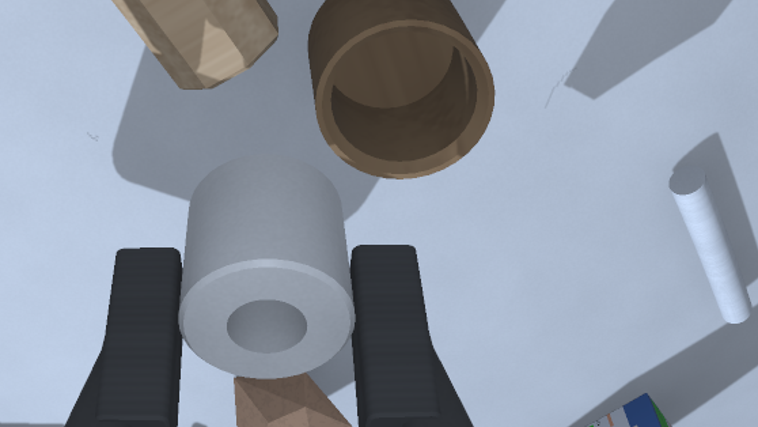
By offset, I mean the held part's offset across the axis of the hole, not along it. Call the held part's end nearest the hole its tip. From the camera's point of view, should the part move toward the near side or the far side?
Toward the near side.
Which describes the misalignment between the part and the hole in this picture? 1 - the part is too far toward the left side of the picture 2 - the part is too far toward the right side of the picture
1
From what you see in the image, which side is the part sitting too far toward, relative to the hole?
The left
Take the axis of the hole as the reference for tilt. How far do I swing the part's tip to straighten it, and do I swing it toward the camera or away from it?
4°, away from the camera
